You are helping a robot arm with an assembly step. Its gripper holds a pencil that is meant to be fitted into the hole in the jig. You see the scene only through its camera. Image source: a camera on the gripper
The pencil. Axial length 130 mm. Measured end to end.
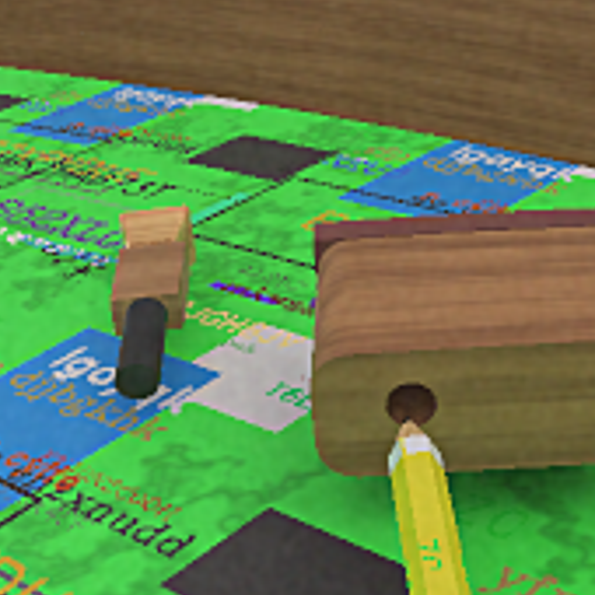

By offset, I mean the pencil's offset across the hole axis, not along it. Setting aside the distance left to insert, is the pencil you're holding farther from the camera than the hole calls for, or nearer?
Nearer
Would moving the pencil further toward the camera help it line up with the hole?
No
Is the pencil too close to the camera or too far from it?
Too close
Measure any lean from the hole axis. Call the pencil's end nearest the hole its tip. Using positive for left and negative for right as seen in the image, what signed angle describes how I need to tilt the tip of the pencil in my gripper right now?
-4°
